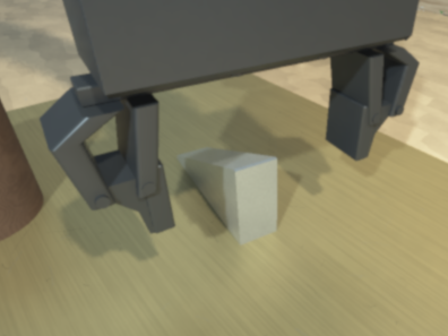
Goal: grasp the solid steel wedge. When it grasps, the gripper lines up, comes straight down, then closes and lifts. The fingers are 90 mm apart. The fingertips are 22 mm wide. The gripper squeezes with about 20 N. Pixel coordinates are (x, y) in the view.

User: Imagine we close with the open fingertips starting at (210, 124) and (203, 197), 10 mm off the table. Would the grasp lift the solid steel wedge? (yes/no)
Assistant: no
